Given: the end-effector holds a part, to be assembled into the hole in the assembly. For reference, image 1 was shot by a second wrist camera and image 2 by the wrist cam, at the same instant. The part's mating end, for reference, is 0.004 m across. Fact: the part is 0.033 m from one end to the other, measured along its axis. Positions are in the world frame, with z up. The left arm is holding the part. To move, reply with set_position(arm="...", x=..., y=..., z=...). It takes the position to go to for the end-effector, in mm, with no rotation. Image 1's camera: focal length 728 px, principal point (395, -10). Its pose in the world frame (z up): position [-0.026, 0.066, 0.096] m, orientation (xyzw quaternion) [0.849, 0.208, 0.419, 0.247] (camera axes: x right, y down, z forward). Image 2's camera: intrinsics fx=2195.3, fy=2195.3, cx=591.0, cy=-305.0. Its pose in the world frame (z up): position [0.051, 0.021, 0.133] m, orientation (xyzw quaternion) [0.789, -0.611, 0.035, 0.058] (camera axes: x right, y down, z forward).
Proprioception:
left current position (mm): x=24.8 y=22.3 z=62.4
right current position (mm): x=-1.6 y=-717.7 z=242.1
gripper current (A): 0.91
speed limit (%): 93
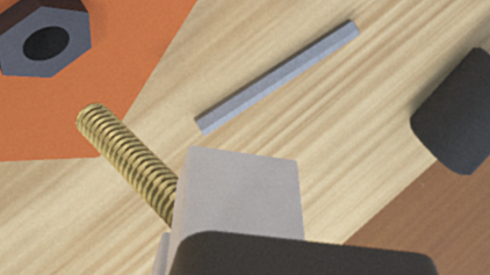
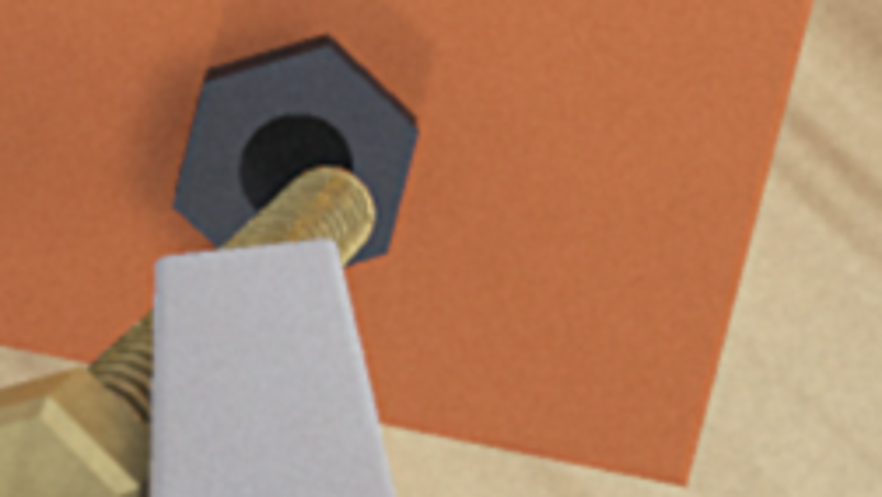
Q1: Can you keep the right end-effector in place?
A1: set_position(arm="right", x=-1.6, y=-717.7, z=242.1)
